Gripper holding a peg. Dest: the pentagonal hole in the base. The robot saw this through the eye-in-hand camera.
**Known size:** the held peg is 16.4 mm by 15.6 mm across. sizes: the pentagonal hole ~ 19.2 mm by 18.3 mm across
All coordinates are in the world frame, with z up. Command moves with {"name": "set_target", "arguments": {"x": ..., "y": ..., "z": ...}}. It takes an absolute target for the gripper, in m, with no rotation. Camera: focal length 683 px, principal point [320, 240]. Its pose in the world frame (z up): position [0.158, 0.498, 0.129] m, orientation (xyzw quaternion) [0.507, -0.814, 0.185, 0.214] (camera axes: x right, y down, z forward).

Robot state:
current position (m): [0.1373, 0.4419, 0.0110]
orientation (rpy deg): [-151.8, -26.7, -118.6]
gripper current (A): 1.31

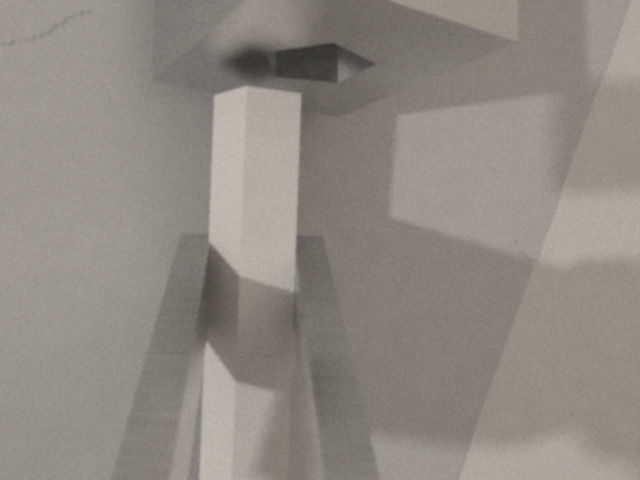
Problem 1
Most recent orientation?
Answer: [-151.8, -26.7, -118.6]

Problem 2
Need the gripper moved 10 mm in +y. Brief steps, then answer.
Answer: Now at [0.1373, 0.4419, 0.0110]
Move by [0.0000, 0.0100, 0.0000]
x: 0.1373 + 0.0000 = 0.1373
y: 0.4419 + 0.0100 = 0.4519
z: 0.0110 + 0.0000 = 0.0110
Answer: {"name": "set_target", "arguments": {"x": 0.1373, "y": 0.4519, "z": 0.0110}}
